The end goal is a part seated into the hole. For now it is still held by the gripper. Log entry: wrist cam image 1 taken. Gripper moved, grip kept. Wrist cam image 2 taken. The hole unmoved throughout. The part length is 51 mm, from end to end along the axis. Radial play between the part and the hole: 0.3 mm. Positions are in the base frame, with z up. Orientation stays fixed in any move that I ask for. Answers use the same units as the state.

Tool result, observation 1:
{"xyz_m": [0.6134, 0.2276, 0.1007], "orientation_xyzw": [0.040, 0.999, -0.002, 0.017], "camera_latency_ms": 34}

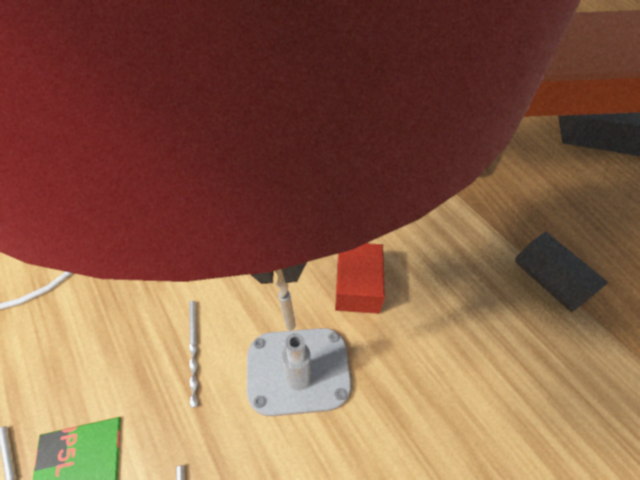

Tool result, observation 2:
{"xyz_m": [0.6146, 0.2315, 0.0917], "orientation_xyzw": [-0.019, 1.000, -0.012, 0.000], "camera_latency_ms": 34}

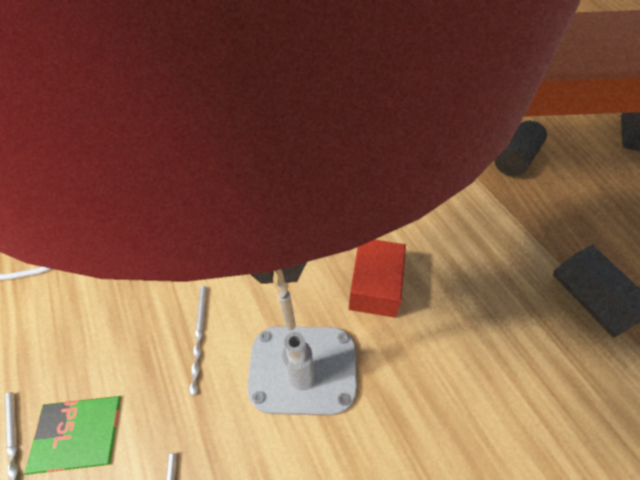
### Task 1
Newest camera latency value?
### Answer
34 ms
